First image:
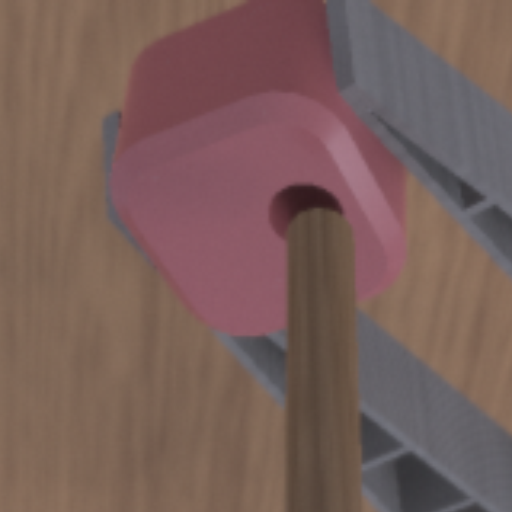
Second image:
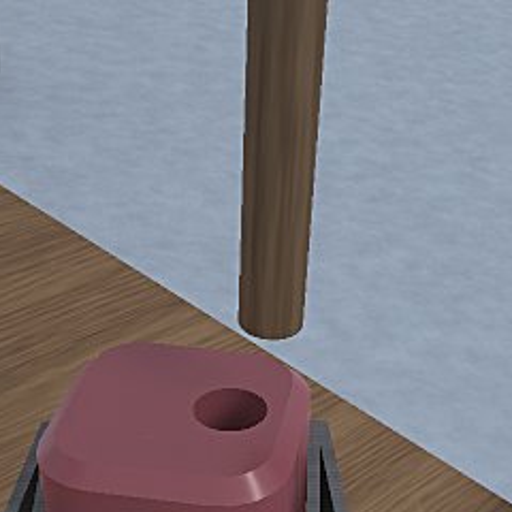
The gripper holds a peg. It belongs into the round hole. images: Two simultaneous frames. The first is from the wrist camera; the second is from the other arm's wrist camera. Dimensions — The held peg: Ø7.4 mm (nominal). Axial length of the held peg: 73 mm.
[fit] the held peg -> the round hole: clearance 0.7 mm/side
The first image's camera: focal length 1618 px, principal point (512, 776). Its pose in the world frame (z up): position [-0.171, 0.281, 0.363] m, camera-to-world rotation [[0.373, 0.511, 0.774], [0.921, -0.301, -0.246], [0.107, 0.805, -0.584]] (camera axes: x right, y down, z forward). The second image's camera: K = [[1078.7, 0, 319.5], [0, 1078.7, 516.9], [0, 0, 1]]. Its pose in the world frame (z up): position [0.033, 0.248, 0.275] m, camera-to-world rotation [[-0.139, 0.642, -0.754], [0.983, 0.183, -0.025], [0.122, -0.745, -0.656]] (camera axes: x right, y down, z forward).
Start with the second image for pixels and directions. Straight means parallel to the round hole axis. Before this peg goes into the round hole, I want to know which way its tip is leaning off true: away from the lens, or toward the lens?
Away from the lens

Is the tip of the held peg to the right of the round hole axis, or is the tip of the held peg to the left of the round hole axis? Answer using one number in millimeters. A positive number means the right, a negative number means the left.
+4.7

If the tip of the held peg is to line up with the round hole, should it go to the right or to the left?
Left

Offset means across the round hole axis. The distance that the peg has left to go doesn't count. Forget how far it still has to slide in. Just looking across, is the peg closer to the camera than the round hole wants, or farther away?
farther away

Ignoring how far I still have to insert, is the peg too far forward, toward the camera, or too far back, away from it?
It's too far back.

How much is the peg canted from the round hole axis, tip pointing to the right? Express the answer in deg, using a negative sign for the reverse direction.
-2.1

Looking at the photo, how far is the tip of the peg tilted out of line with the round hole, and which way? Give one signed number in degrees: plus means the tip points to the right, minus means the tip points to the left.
-2.1°

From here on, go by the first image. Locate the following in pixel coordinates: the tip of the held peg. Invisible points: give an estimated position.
(320, 237)

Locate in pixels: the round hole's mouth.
(306, 216)

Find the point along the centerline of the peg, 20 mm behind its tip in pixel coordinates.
(322, 362)

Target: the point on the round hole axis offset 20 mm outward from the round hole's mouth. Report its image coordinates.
(298, 333)

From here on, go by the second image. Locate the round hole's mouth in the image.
(230, 409)

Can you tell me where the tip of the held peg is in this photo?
(270, 322)

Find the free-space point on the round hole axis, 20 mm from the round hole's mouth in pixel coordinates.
(227, 252)

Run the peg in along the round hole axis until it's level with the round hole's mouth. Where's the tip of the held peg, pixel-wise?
(270, 396)

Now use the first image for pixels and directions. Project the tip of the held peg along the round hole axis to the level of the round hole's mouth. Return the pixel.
(323, 179)

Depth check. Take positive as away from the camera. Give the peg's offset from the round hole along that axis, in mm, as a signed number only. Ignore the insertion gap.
-5.1
